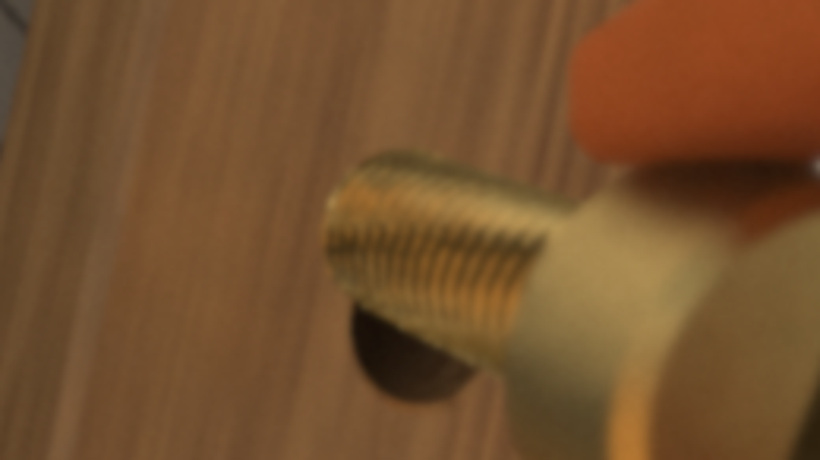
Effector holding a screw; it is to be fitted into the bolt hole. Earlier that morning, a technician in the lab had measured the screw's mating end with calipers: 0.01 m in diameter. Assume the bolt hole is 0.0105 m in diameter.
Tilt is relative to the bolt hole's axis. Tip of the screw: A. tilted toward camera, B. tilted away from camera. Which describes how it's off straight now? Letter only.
B

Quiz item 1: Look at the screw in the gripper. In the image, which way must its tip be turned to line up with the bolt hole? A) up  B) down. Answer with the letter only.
B

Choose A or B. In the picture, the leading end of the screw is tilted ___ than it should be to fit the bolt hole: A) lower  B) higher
B

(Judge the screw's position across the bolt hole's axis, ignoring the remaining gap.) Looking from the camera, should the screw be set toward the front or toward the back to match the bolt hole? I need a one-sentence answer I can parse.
It should be set toward the back.

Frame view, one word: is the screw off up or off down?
up

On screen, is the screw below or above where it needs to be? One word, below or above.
above

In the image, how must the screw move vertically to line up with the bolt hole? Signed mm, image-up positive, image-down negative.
-6.1 mm
